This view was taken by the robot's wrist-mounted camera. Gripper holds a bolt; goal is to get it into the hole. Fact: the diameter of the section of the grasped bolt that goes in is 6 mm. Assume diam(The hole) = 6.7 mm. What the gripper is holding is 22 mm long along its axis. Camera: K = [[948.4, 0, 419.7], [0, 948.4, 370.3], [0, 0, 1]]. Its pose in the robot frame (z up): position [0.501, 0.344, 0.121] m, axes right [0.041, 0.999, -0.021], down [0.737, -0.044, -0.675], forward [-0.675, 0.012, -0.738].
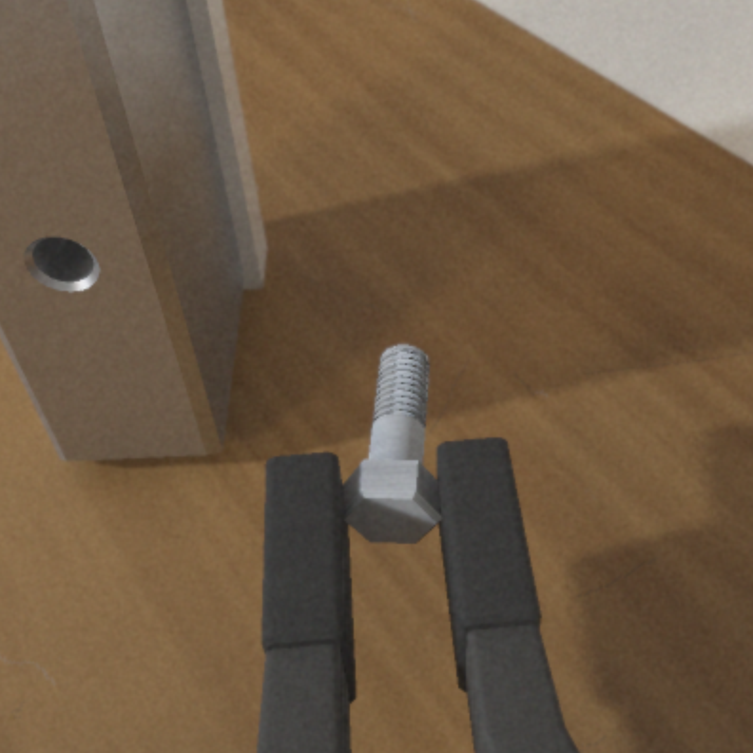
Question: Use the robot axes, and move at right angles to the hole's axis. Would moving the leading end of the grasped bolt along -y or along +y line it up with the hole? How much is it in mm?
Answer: -y, 38 mm
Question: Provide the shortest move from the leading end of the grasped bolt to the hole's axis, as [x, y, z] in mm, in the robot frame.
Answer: [0.0, -38.5, 10.5]
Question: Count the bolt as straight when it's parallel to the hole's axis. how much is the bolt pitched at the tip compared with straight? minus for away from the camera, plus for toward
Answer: +2°
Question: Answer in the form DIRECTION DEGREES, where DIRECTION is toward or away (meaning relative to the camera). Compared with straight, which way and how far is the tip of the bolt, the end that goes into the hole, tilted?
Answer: toward 2
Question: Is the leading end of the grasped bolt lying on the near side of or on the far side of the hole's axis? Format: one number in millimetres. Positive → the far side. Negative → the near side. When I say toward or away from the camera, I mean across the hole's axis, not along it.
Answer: 0
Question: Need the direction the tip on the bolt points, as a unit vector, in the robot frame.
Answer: [-1.00, 0.10, 0.00]
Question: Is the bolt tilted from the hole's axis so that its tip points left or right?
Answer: right
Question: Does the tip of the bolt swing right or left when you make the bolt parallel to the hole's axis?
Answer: left
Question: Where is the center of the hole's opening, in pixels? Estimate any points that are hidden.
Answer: x=61, y=264
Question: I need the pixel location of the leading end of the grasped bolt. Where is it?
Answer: x=405, y=361
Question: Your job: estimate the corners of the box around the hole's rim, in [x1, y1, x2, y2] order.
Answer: [30, 241, 92, 286]
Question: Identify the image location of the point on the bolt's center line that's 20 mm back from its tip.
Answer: x=391, y=503
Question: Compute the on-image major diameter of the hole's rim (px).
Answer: 63 px
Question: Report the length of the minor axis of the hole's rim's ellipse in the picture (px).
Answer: 42 px
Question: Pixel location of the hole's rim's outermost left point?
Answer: x=30, y=260
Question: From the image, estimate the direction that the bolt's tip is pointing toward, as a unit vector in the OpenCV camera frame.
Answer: [0.06, -0.74, 0.67]
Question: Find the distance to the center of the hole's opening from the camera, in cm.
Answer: 11.6 cm
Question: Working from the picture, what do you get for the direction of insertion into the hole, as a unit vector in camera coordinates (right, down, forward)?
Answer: [-0.04, -0.74, 0.68]
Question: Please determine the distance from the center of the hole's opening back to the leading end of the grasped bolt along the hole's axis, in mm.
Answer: 8 mm
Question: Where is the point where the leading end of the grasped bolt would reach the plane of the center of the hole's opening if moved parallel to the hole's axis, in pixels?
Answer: x=403, y=316
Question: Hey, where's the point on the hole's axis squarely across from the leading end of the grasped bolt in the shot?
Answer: x=46, y=310
